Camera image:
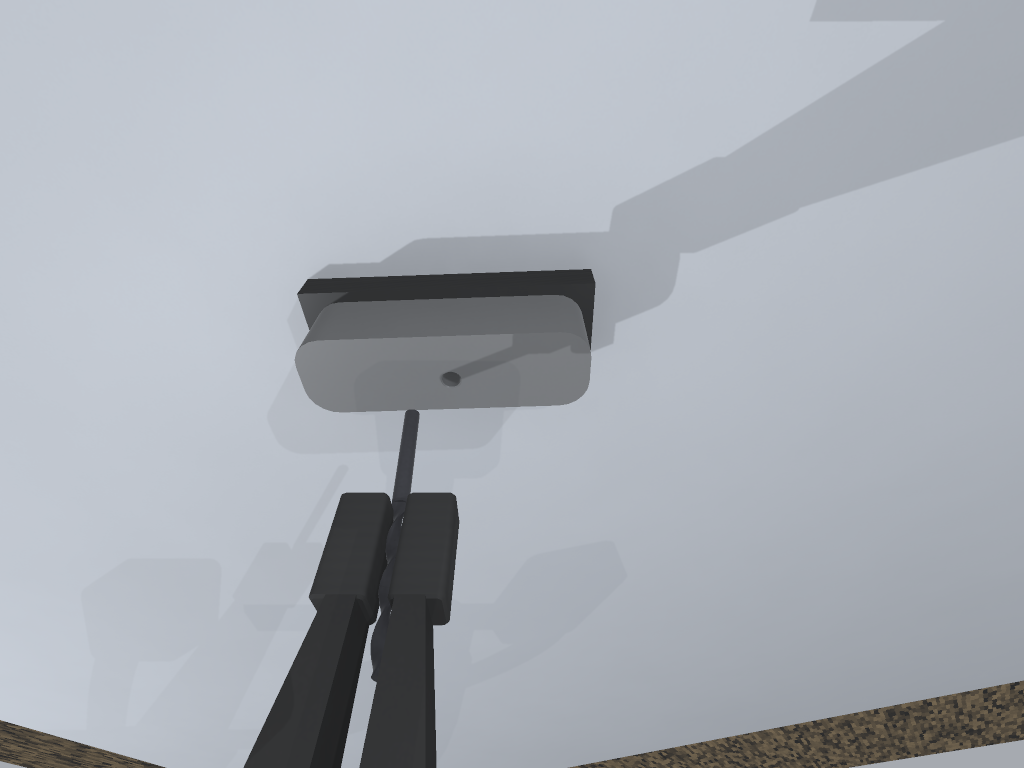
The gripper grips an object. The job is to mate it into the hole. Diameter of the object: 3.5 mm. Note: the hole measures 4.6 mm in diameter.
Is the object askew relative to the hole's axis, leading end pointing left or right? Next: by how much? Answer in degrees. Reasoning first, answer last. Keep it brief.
Leading end at (412,413)
50 mm back along its center line: (383,632)
If it were straight, that would be at (362,625)
The difference has a component of 21.2 px right
At about 6.4 px/mm, that's 21.2 / 6.4 = 3.3 mm
Its tail end leans asin(3.3 / 50) = 4° that way, so its leading end points left
Answer: Left, 4 degrees
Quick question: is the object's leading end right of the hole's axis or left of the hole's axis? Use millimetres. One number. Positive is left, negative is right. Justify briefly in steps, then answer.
Leading end at (412,413), hole at (451,380)
Gap along the axis ≈ 8.1 mm
Pushed straight in, it lands at (417,391)
Its miss has a component of 30.9 px left
Scale that way ≈ 4.06 px/mm
Offset = 30.9 / 4.06 = 7.6 mm
Answer: 7.6
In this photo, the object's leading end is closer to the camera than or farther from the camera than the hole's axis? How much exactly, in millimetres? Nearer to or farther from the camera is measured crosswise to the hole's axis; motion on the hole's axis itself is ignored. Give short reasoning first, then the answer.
Leading end at (412,413), hole at (451,380)
Gap along the axis ≈ 8.1 mm
Pushed straight in, it lands at (417,391)
Its miss has a component of 17.7 px farther from the camera
Scale that way ≈ 3.1 px/mm
Offset = 17.7 / 3.1 = 5.7 mm
Answer: Farther, 5.7 mm
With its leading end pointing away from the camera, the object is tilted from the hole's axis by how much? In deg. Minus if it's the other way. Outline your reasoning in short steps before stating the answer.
If it were straight, the object would be seen about 43° from end-on
It's seen about 45° from end-on
Its tail end leans 45 - 43 = 2° farther from the camera, so its leading end points closer to the camera
Answer: -2
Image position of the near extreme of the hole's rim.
(452,372)
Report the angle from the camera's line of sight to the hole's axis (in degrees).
38 degrees
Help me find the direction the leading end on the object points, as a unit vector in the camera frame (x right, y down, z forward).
[-0.06, -0.65, 0.76]
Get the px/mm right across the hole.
4.1
